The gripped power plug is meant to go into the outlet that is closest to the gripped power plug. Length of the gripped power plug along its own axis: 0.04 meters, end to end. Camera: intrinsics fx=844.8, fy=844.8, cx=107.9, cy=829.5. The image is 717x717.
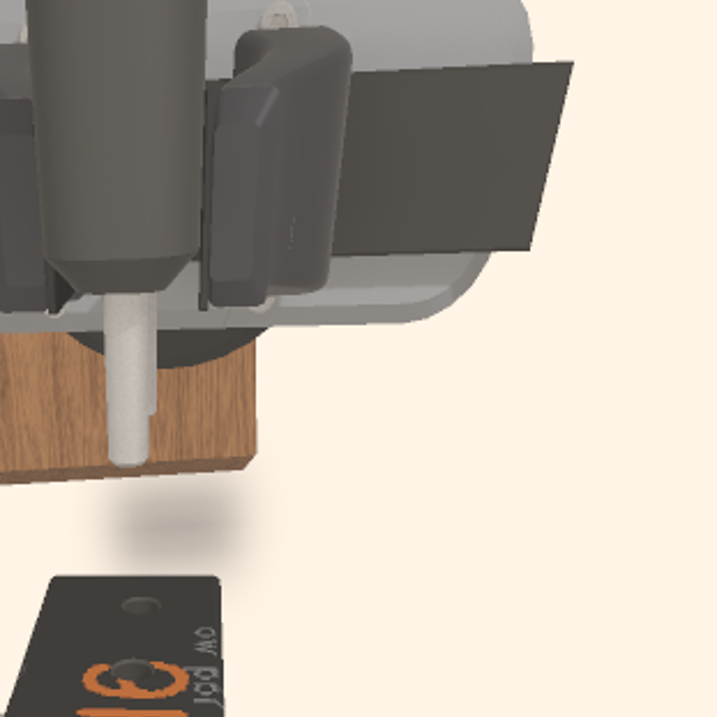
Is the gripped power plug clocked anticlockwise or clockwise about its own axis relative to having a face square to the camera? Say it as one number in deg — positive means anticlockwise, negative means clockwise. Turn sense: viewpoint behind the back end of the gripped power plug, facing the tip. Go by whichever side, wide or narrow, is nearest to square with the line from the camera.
-4
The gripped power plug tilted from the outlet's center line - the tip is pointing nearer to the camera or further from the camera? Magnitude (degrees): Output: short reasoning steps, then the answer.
If it were straight, the gripped power plug would be seen about 75° from end-on
It's seen about 75° from end-on
Its back end leans 75 - 75 = 0°
Answer: 0°
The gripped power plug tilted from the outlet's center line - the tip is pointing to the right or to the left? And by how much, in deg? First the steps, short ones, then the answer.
Tip at [134, 437]
30 mm back along its center line: [129, 104]
If it were straight, that would be at [129, 104]
The difference has a component of 0.0 px to the left
At about 10.45 px/mm, that's 0.0 / 10.45 = 0.0 mm
Its back end leans asin(0.0 / 30) = 0° that way
Answer: 0°
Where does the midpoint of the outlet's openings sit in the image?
[137, 635]
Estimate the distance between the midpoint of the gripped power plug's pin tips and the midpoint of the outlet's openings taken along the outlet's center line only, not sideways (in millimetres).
25.7 mm
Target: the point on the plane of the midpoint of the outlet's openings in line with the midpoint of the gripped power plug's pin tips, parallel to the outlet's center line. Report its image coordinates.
[137, 635]
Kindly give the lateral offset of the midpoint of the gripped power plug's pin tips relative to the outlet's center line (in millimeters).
0.0 mm
